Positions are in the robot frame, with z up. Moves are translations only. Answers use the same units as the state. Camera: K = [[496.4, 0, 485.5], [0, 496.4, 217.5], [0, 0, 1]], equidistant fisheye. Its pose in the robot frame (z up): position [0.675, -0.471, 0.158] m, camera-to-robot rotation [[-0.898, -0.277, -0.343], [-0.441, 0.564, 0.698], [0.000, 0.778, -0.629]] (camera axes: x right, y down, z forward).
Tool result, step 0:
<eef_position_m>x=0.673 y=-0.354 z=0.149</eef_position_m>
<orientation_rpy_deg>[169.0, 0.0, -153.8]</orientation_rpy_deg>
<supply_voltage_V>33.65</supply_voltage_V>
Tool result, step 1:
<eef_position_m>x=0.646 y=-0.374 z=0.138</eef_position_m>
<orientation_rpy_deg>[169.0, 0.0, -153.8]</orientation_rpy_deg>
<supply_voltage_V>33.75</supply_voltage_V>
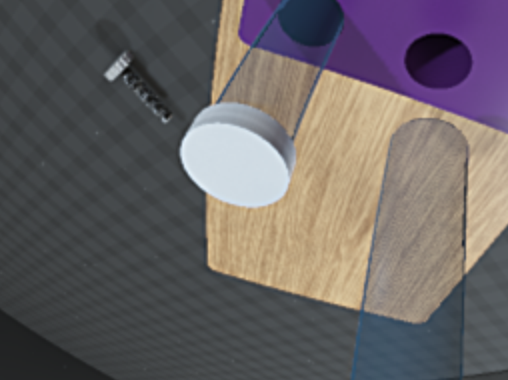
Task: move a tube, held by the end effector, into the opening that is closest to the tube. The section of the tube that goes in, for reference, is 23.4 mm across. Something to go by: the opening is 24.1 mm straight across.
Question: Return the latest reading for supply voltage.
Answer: 33.75 V

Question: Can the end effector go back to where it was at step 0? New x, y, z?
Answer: x=0.673 y=-0.354 z=0.149
